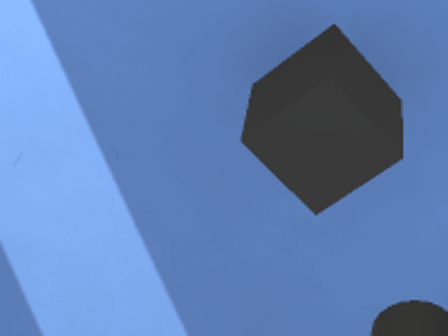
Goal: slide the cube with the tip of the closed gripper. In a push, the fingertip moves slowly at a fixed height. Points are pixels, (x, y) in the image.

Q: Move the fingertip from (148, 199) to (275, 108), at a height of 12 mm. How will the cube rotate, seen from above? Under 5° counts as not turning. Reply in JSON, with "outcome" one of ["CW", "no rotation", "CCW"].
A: {"outcome": "CW"}

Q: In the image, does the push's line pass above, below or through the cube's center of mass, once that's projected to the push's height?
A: Above it

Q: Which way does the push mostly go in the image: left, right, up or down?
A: right
